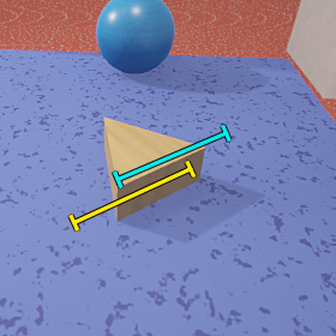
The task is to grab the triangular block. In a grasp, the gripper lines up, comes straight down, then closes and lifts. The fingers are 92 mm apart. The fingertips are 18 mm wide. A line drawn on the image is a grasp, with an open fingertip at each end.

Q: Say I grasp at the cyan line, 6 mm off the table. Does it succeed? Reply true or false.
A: false
